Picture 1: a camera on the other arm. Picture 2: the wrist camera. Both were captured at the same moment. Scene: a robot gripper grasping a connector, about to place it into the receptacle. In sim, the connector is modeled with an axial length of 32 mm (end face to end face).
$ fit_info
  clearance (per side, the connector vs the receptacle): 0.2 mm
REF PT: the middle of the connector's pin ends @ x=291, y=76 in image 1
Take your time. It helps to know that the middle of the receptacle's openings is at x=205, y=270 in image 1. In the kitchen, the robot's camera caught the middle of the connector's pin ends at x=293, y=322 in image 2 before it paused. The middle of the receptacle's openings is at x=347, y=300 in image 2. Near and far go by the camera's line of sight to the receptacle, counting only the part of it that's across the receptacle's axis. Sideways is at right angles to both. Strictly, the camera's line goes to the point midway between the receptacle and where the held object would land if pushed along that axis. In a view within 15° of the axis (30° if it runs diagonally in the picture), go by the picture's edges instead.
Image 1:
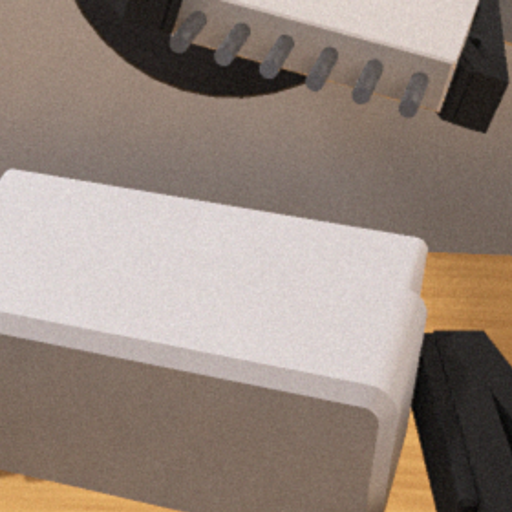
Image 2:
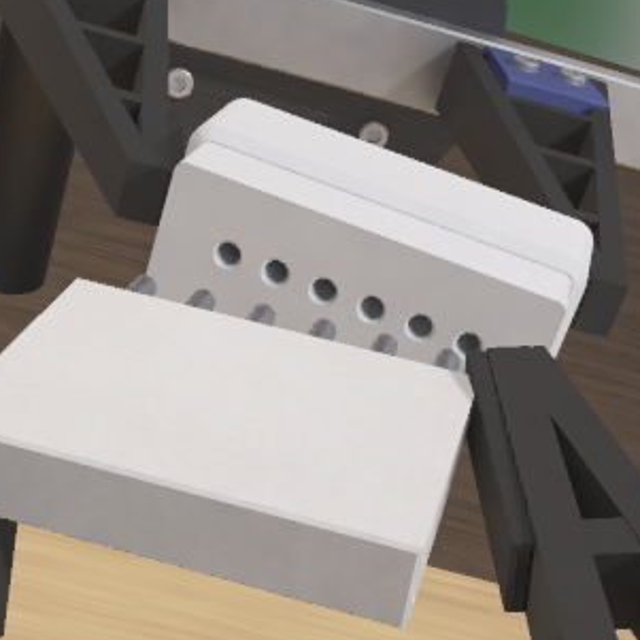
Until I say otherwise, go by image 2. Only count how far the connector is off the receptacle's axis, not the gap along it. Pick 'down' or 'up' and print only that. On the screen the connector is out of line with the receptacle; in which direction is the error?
up

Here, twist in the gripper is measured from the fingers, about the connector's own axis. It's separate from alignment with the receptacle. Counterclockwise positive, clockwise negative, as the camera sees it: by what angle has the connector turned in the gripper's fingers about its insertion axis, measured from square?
-10.2°

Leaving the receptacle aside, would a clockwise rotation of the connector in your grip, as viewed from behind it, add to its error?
Yes

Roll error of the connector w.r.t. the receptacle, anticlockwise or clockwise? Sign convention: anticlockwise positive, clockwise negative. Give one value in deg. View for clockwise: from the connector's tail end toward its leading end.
+7.8

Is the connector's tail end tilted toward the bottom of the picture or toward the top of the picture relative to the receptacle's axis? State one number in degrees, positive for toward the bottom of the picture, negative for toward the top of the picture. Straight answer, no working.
+3.1

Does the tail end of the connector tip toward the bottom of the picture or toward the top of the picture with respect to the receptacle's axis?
down
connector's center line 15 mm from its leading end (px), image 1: x=322, y=24
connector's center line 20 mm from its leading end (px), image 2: x=222, y=436
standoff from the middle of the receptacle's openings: 26.7 mm
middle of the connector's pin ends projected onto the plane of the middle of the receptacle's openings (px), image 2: x=356, y=228
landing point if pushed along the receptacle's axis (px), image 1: x=221, y=206
